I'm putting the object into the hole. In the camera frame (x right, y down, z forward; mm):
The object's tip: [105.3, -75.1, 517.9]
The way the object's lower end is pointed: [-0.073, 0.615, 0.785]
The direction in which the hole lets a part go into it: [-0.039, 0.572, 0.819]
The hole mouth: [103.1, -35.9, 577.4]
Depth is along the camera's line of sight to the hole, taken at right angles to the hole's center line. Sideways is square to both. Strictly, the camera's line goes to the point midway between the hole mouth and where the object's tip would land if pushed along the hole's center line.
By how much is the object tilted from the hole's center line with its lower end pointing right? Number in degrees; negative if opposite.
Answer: -0.8
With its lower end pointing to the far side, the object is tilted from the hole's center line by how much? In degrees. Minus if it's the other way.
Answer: -3.6
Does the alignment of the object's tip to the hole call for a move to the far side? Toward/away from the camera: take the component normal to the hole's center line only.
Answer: yes
